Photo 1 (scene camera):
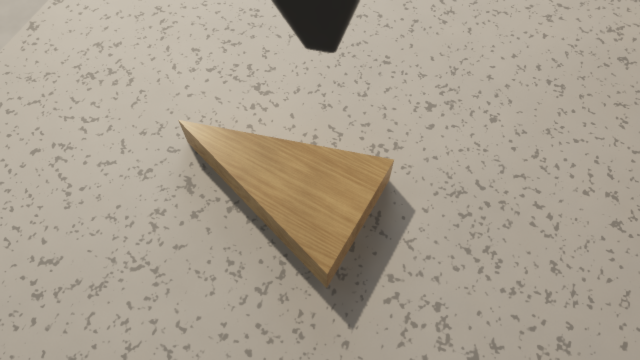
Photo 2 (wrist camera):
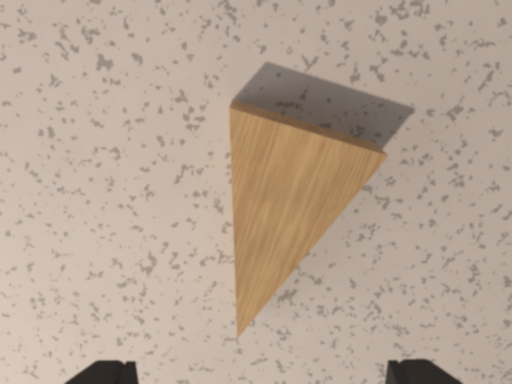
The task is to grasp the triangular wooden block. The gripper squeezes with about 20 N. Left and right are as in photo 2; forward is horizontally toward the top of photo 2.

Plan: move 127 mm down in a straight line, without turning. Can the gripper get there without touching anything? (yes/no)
no
